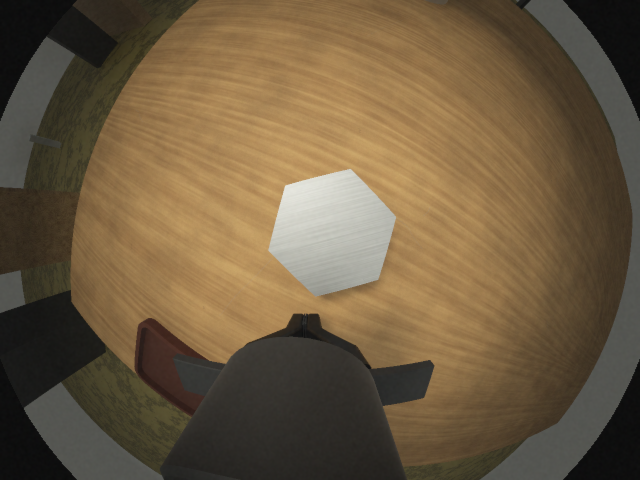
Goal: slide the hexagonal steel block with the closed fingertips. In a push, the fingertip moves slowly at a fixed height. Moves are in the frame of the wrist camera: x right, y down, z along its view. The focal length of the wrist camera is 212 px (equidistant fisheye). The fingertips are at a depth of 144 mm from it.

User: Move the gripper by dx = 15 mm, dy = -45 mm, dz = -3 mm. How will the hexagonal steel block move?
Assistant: It slides along with almost no turn.

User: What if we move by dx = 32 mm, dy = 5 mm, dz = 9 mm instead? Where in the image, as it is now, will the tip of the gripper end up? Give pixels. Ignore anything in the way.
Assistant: (348, 328)

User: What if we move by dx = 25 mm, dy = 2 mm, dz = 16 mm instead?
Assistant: (338, 321)

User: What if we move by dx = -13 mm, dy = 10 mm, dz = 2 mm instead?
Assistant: (289, 336)

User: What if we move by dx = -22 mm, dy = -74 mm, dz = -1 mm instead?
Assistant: (273, 222)

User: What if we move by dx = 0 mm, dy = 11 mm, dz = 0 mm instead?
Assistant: (306, 340)

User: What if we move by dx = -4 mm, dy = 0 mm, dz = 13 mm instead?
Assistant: (301, 320)
